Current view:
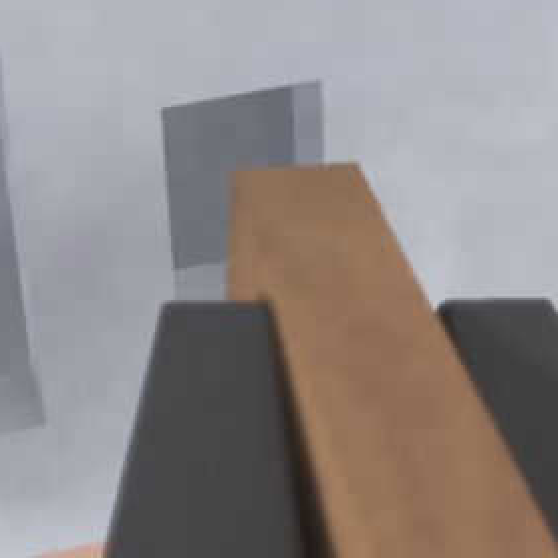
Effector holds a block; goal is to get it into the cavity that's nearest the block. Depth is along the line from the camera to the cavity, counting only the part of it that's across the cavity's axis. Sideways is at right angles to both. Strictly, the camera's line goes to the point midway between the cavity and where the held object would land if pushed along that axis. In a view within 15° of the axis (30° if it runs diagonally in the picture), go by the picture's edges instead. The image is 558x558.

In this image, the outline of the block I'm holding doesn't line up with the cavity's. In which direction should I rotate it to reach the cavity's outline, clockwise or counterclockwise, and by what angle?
Counterclockwise, 5.0°.

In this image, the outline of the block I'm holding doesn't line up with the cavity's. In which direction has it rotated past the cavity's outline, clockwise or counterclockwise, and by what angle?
Clockwise, 5.0°.

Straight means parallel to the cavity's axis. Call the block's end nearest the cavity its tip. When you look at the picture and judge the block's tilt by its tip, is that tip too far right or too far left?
The tip is too far right.

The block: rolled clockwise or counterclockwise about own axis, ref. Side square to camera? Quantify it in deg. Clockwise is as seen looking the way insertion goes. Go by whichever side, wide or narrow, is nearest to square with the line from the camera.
20.5° clockwise

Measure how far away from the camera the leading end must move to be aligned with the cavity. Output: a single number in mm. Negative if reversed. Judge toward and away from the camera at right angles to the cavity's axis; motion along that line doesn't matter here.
+1.0

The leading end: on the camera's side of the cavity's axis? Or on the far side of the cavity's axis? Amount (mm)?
1.0 mm to the camera's side

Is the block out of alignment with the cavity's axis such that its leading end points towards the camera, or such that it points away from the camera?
Away

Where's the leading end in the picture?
[286, 264]

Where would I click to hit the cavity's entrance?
[247, 207]

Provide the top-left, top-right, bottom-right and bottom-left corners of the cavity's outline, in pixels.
[160, 108], [322, 78], [327, 297], [177, 327]

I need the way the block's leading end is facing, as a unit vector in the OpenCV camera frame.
[-0.09, -0.41, 0.91]

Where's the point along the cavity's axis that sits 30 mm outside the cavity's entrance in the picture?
[389, 468]

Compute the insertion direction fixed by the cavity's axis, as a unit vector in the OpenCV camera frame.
[-0.19, -0.41, 0.89]

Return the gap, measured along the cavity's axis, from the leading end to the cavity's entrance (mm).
9.5

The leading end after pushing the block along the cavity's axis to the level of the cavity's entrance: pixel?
[248, 195]

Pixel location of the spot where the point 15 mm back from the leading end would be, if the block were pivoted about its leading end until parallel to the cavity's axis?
[359, 396]
